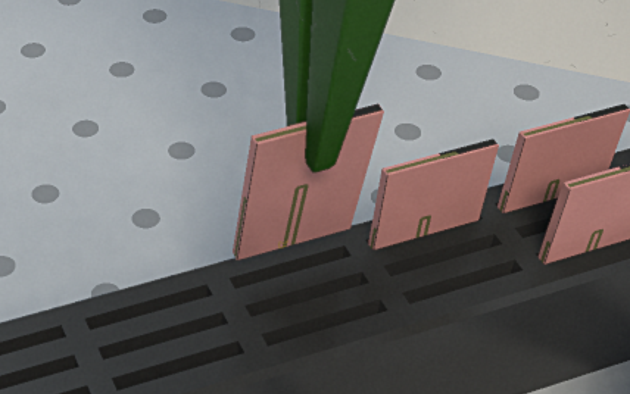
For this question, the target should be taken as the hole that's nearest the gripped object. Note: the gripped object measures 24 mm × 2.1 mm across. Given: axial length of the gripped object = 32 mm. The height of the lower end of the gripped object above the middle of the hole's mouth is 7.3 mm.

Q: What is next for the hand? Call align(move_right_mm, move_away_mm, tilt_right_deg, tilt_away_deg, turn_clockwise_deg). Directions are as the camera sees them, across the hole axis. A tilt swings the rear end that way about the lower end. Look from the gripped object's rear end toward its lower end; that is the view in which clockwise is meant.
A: align(0.4, 0.2, -4, 6, 1)

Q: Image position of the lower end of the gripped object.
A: (291, 240)

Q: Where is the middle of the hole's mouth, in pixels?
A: (290, 266)

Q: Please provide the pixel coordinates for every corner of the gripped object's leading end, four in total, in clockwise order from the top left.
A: (232, 252), (345, 221), (350, 229), (236, 260)

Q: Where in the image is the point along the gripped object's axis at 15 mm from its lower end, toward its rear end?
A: (303, 189)

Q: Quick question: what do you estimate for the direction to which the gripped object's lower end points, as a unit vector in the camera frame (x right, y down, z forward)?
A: [-0.05, 0.53, 0.84]

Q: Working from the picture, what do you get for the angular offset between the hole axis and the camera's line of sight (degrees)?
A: 44

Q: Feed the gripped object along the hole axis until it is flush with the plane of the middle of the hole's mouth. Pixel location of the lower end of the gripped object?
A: (288, 267)
